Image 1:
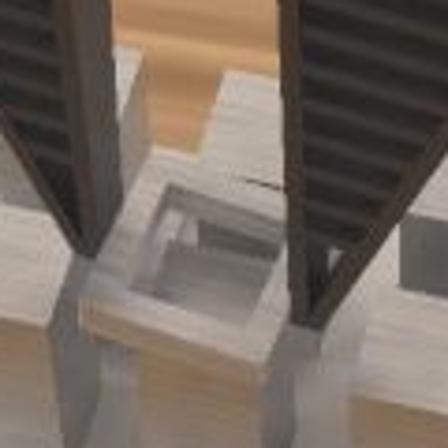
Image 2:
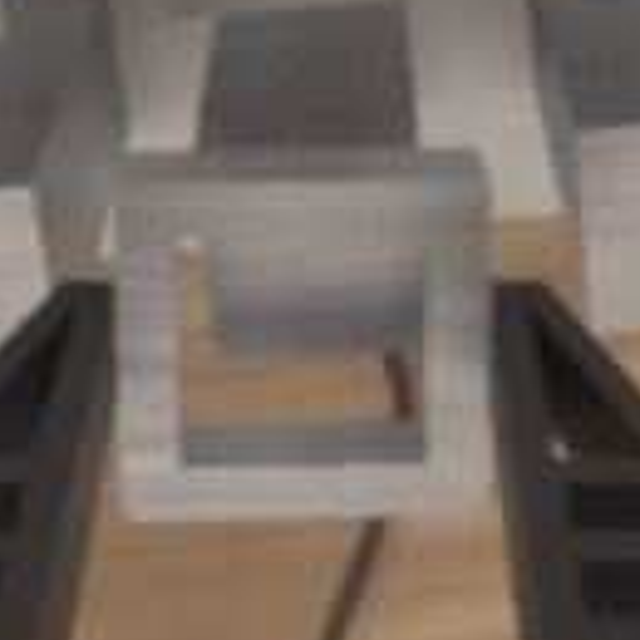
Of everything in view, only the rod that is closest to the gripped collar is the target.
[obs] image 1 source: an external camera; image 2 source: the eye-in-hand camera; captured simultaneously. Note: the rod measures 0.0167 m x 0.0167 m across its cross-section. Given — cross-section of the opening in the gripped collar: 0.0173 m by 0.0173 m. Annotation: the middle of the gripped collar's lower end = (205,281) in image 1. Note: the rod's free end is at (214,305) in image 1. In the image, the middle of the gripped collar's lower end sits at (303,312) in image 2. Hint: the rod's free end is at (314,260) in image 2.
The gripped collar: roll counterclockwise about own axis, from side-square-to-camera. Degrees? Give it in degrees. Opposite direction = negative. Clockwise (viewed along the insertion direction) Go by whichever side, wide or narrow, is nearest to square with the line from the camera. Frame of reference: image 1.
-21

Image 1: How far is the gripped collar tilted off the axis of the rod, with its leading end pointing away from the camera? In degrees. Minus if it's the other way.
-2

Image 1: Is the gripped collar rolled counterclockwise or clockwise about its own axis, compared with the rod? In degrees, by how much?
6 deg clockwise

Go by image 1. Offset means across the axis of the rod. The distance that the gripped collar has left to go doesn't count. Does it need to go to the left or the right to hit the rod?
right

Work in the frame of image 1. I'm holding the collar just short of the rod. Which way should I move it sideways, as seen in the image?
Right.

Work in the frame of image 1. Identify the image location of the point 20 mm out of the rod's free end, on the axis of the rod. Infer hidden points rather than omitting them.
(209,221)

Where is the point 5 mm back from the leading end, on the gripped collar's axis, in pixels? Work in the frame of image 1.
(205,259)

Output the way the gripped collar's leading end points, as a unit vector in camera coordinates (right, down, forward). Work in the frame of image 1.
[-0.05, 0.63, 0.78]

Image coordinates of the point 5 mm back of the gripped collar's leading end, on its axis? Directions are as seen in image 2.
(303,347)

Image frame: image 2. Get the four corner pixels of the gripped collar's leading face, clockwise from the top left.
(119,148), (483,144), (477,468), (129,473)

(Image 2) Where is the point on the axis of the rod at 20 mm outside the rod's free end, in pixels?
(309,414)

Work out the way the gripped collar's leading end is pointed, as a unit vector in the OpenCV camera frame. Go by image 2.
[-0.03, -0.24, 0.97]

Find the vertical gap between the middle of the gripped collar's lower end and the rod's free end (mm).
6.4

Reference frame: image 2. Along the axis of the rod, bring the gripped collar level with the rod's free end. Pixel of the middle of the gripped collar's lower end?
(304,267)

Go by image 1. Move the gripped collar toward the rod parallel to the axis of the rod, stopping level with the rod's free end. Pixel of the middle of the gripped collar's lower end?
(207,307)

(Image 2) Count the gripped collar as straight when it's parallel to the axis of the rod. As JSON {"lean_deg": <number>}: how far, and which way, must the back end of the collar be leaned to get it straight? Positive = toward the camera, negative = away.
{"lean_deg": -3}

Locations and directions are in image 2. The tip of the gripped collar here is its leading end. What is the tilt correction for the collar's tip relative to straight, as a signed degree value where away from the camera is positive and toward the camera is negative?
-3°

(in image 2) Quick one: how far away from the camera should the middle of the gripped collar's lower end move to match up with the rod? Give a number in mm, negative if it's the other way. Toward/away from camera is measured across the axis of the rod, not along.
-0.6

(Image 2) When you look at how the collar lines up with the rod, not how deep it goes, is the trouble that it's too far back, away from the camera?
Yes
